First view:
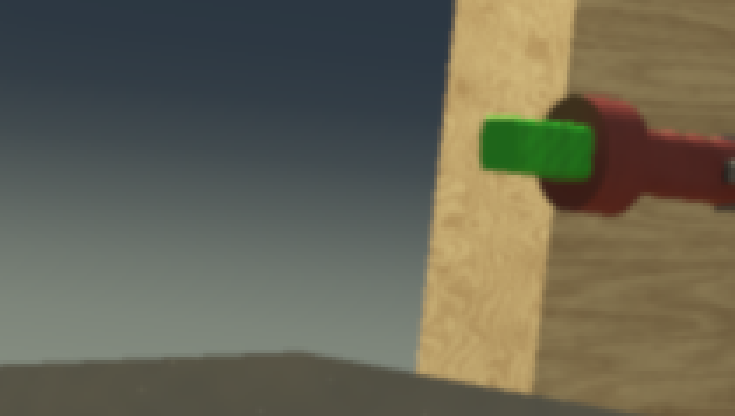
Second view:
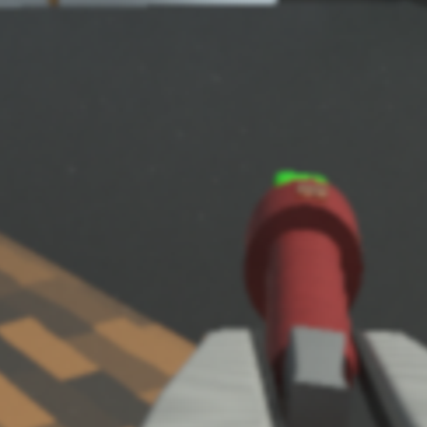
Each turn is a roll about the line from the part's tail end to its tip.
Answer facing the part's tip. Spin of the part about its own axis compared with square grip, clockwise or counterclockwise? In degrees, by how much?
5° counterclockwise
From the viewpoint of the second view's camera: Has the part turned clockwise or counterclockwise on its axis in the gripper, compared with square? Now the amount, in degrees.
5° clockwise
